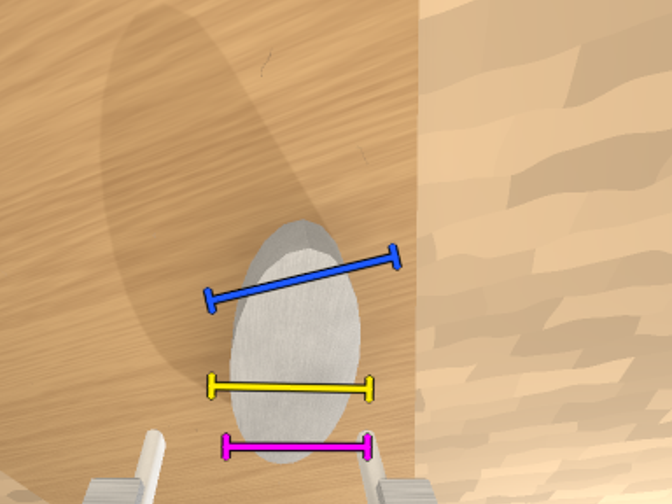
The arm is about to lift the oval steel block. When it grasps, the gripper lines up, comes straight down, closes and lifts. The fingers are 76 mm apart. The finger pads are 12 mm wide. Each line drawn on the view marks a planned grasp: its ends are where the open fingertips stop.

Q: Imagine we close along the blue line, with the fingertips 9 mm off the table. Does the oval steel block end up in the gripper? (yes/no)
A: no
